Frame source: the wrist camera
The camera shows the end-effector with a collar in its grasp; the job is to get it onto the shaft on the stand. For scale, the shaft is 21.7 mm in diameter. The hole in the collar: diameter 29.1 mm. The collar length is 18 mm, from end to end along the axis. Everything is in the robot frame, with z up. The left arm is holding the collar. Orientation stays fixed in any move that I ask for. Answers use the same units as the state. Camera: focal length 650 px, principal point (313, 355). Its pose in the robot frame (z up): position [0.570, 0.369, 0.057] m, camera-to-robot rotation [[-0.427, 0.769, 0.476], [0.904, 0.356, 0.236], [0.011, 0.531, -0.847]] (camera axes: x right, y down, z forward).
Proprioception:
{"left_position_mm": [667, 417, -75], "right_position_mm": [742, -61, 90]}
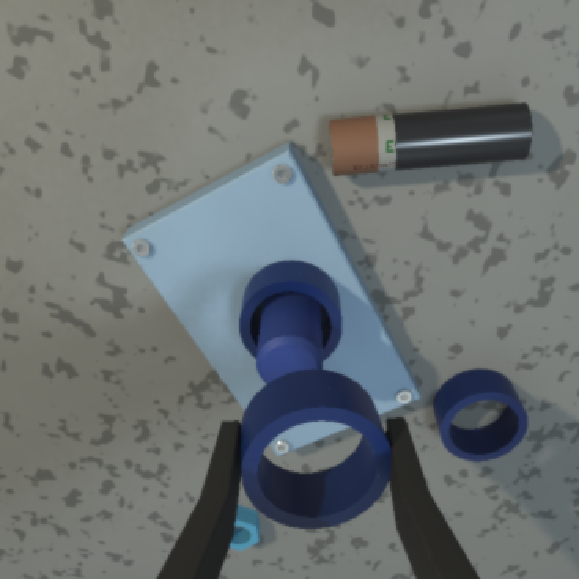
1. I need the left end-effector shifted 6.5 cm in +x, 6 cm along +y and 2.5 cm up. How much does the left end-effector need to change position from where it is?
[65, 60, 25]
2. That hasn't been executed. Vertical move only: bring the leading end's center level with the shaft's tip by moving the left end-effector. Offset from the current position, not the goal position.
[0, 0, -39]
